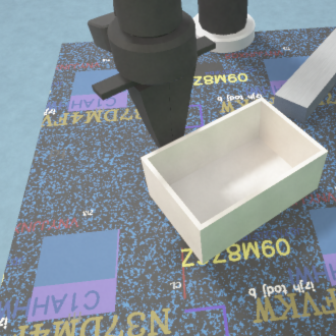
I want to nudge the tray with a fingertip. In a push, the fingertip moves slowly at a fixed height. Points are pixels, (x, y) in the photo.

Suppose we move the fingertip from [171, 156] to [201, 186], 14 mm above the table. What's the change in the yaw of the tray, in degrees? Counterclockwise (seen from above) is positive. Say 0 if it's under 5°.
14
